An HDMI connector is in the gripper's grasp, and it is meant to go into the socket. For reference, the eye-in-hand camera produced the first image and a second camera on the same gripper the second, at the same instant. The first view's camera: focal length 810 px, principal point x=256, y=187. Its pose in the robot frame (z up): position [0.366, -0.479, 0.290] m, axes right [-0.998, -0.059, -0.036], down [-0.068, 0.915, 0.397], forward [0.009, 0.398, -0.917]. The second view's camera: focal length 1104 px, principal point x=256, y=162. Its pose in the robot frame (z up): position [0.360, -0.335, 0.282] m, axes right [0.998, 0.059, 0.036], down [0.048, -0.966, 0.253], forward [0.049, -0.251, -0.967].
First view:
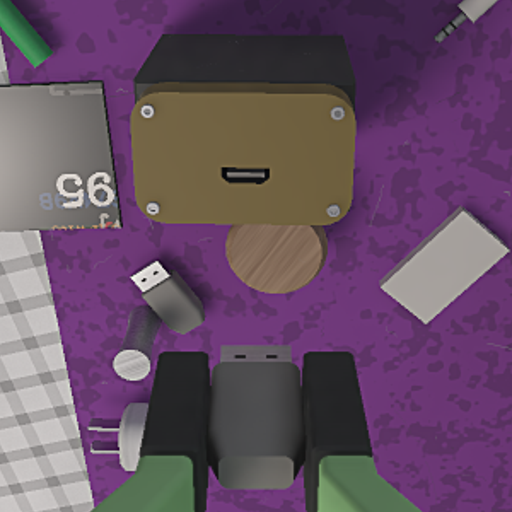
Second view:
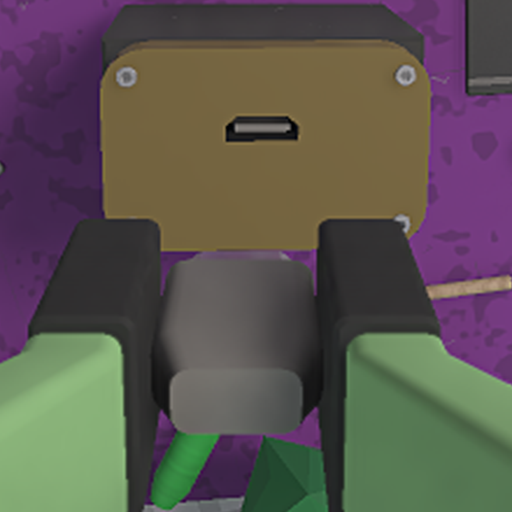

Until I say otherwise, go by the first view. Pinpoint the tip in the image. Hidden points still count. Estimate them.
x=255, y=354
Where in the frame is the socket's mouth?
x=245, y=175
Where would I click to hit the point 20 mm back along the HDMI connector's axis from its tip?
x=255, y=416
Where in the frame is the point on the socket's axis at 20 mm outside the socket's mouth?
x=242, y=203
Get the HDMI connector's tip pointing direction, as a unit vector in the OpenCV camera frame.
[0.00, -0.37, 0.93]
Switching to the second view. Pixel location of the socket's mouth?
x=262, y=128
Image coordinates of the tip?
x=240, y=267
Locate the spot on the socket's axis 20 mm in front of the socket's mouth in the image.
x=266, y=152
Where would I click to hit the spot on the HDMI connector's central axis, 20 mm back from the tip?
x=238, y=336
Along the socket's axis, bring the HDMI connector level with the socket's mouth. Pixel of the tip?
x=231, y=116
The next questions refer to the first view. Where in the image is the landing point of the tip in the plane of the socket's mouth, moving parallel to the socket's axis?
x=266, y=184
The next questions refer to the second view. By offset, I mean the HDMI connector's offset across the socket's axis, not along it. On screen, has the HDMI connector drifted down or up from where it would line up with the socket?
Up
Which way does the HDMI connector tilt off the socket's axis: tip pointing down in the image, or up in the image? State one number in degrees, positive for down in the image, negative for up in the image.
-1
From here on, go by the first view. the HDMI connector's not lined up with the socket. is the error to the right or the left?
to the right
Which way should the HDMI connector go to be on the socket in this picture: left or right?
left
